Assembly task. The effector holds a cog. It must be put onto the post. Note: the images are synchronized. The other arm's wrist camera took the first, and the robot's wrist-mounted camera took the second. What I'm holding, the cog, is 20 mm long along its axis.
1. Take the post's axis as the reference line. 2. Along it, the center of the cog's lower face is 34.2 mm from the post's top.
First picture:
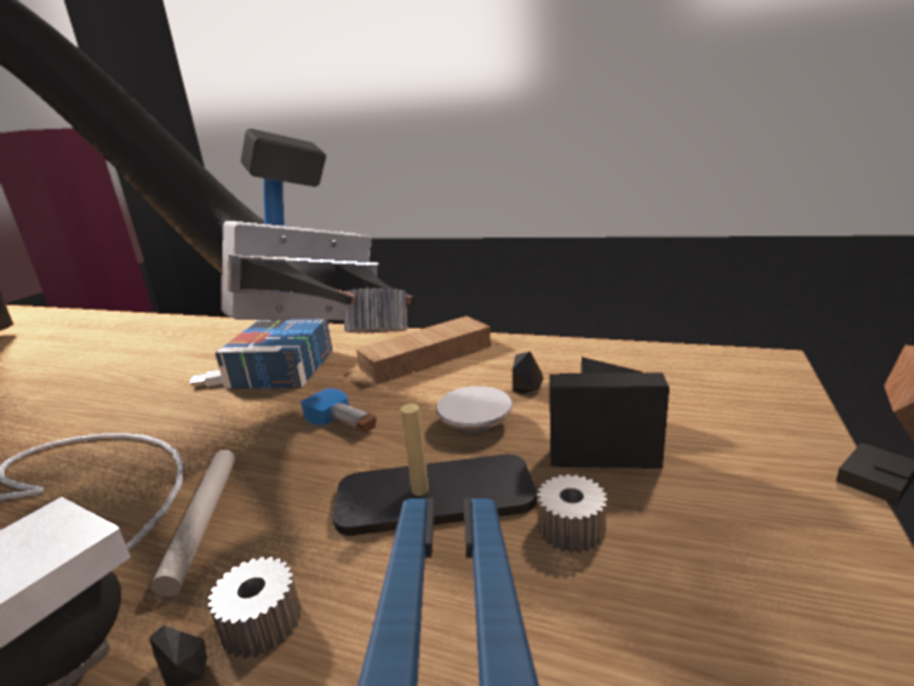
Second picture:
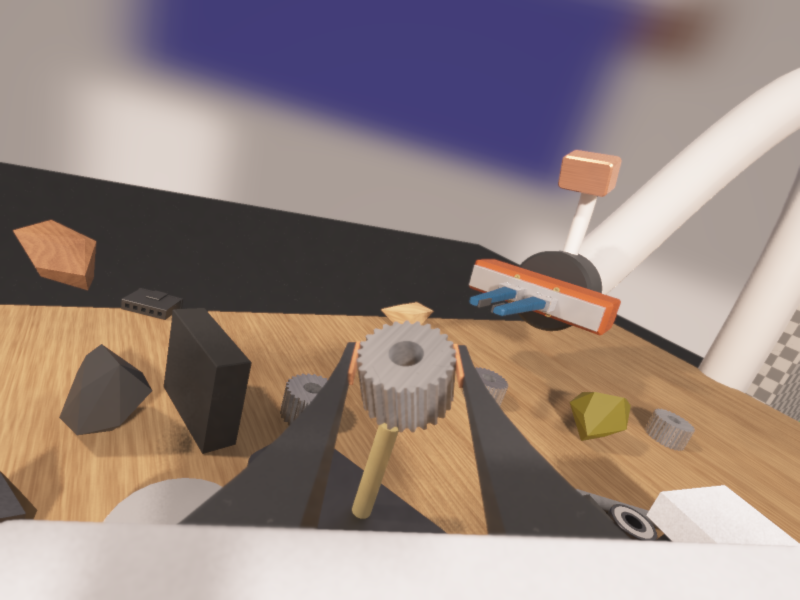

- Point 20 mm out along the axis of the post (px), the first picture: (405, 372)
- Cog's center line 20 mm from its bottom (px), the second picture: (406, 353)
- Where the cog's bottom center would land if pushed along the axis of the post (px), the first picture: (384, 388)

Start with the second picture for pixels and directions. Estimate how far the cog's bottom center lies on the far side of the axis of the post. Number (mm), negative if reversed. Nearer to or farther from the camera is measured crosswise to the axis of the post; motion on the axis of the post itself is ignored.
-28.5
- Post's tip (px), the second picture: (390, 424)
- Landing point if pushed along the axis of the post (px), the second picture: (382, 468)
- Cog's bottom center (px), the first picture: (376, 330)
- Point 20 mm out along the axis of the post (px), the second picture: (402, 386)
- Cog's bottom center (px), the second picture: (407, 393)

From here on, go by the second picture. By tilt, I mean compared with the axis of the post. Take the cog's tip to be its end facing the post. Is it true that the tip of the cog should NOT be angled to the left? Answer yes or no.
no

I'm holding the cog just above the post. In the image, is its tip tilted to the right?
Yes
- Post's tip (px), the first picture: (409, 408)
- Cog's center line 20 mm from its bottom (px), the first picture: (374, 293)
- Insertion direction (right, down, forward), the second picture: [-0.28, 0.91, 0.32]

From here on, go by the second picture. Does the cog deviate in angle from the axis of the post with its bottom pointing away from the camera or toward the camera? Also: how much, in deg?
Away, 22.2°
